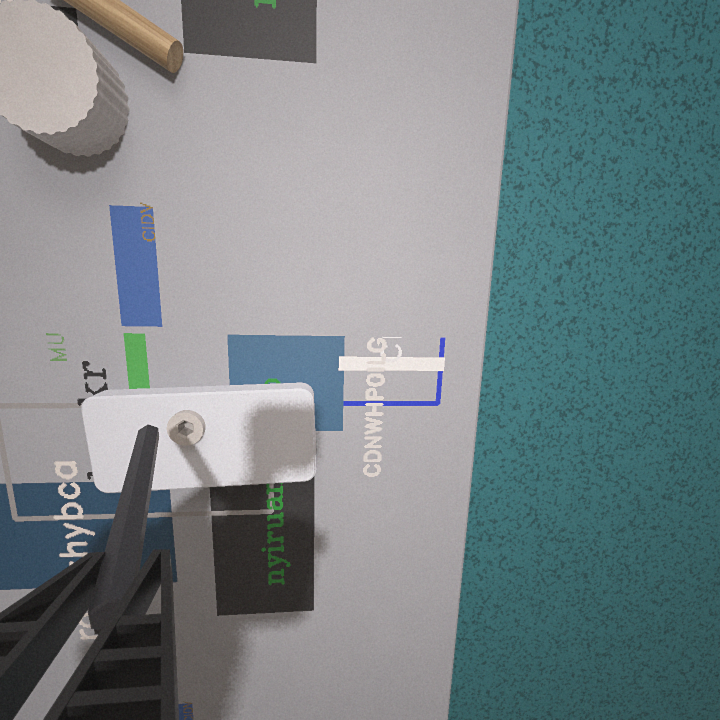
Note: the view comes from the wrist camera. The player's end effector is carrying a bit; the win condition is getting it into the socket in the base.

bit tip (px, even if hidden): (149, 432)
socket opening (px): (184, 429)
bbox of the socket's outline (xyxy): [177, 422, 192, 436]
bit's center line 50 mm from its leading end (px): (132, 511)
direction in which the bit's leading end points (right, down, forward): [-0.41, -0.26, 0.88]
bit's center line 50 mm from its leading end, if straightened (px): (57, 507)
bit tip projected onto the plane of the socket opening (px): (182, 405)
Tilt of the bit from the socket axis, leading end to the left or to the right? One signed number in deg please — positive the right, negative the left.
-19.0
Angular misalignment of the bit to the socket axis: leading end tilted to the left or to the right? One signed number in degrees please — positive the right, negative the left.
-19.0
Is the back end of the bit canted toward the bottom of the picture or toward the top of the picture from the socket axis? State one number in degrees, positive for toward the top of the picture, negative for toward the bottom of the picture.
-4.4
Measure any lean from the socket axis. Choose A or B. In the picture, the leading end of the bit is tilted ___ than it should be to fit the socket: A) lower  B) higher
B
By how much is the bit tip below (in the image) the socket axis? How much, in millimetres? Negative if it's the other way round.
-12.2
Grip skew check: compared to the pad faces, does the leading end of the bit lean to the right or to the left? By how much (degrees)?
left, 19.1°
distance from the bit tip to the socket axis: 12.2 mm
